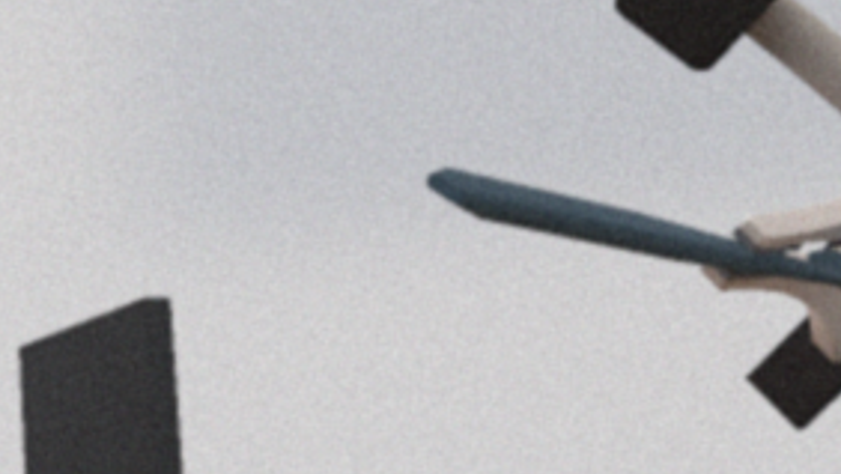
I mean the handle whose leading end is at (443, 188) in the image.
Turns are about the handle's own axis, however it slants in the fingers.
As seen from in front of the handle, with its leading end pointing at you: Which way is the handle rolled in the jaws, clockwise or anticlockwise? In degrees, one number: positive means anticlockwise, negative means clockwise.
17
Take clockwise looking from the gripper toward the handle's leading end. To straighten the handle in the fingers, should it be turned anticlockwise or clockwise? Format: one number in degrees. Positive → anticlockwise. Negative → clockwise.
17
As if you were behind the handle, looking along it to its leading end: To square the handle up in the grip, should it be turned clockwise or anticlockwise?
Anticlockwise
